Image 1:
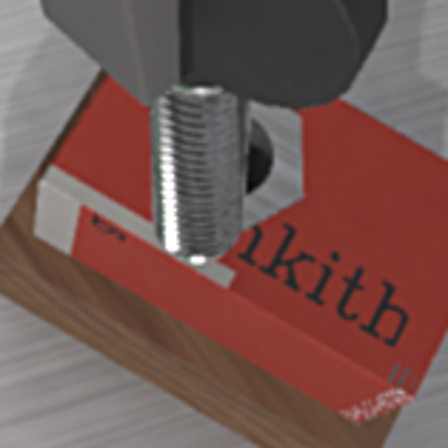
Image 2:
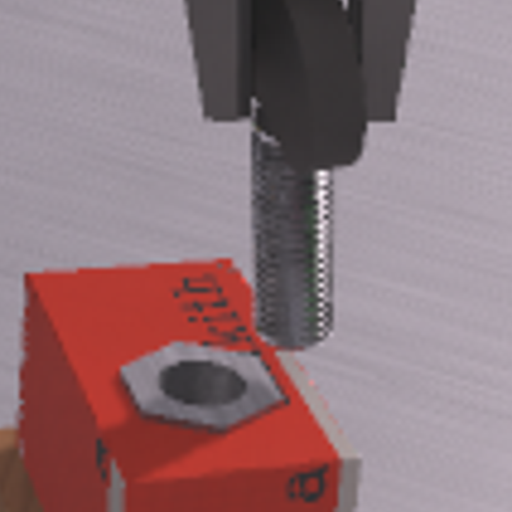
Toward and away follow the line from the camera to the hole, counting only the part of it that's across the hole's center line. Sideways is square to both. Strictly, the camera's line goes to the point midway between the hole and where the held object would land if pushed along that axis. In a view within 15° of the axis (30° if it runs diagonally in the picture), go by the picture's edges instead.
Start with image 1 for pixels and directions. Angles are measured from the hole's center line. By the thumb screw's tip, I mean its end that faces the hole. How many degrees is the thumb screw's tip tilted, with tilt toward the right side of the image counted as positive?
14°

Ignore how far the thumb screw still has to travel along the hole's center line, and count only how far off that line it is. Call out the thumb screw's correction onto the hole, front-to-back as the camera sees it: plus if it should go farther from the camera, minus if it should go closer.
+11.5 mm

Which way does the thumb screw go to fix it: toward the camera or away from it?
Away from the camera, 11.5 mm.

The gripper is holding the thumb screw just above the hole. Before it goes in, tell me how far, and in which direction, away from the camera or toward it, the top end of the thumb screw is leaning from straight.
10 degrees, away from the camera

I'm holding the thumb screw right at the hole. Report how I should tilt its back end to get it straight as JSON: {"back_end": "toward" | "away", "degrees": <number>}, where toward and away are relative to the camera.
{"back_end": "toward", "degrees": 10}
